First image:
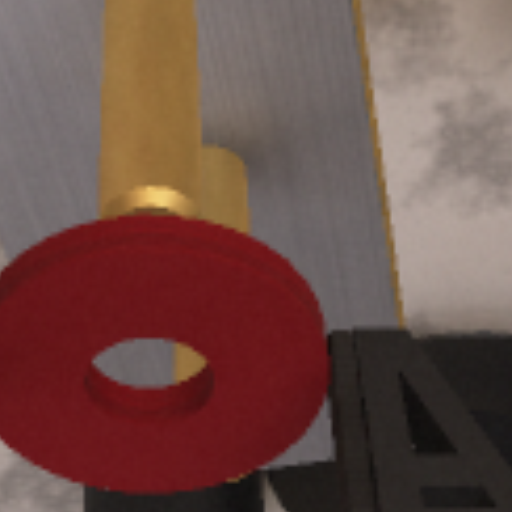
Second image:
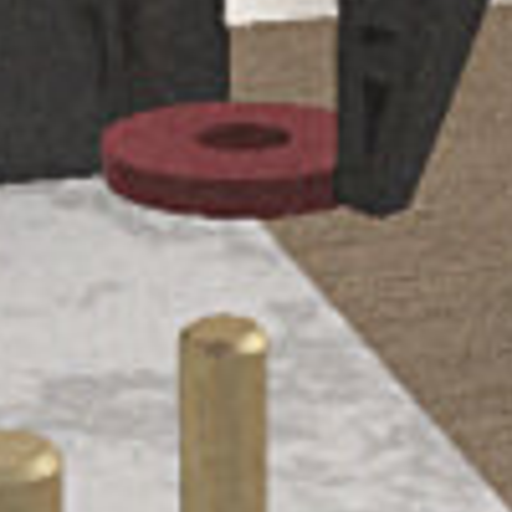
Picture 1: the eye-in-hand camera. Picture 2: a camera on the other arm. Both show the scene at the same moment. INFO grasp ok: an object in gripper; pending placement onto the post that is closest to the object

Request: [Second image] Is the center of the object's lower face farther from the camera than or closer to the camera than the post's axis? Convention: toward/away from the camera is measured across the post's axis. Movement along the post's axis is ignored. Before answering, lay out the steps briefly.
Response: The second image: leading end at (242, 176), post at (223, 327)
The first image: leading end at (149, 345), post at (151, 237)
Let g be the gap along the axis, d the offset away from the second image's camera, and s the offset to the right in the second image
s ≈ 2.4 mm
In the second image it looks 18.2 mm out along the axis: 0.92 g + 0.39 d = 18.2
In the first image it looks 10.3 mm out along the axis: 0.68 g - 0.49 d - 0.54 s = 10.3
Solving: g = 18.8 mm, d = 2.4 mm
=> farther
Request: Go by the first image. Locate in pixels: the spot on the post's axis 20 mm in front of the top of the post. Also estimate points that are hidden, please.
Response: (152, 378)
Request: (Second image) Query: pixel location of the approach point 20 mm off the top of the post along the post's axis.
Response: (222, 172)
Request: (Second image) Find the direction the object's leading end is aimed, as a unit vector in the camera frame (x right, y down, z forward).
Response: [0.03, 0.97, 0.22]
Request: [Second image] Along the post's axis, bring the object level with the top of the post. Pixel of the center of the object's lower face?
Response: (242, 319)
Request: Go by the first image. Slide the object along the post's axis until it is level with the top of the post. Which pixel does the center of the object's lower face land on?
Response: (148, 212)
